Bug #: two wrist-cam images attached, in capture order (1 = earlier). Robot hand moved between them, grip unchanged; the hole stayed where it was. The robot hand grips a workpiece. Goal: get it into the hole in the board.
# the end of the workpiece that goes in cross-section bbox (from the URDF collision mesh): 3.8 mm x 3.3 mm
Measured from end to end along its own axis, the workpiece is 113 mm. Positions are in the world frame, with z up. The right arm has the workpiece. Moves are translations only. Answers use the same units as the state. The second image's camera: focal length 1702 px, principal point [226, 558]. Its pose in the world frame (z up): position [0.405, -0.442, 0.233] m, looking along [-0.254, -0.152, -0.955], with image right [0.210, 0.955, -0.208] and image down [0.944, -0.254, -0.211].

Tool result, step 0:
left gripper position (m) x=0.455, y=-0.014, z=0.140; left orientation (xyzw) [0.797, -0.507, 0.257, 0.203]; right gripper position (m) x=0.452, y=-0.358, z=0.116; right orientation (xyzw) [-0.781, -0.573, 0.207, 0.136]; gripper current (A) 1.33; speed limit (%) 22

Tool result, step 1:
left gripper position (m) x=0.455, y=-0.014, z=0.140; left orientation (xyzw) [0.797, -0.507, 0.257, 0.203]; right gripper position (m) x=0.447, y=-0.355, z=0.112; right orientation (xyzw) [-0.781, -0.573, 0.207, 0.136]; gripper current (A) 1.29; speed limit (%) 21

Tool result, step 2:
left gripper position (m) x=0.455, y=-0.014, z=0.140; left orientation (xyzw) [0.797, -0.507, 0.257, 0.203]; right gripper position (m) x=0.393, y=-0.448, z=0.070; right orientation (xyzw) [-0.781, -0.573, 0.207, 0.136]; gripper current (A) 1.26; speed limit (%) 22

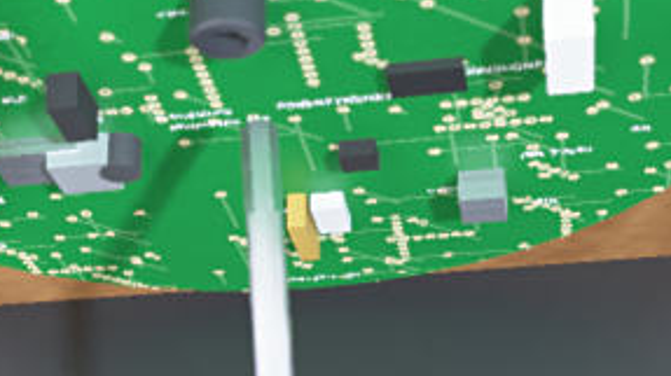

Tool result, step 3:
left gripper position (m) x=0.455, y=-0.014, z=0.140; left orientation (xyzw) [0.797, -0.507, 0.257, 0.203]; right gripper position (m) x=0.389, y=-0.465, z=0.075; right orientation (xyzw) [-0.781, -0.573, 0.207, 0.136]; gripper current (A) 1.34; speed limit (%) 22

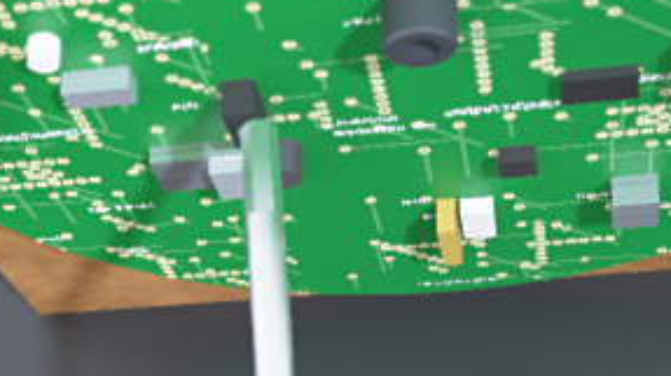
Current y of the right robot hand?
-0.465 m
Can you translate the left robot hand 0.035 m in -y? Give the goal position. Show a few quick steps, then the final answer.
Now at x=0.455, y=-0.014, z=0.140
Move by x=0.000, y=-0.035, z=0.000
x: 0.455 + 0.000 = 0.455
y: -0.014 - 0.035 = -0.049
z: 0.140 + 0.000 = 0.140
Answer: x=0.455, y=-0.049, z=0.140
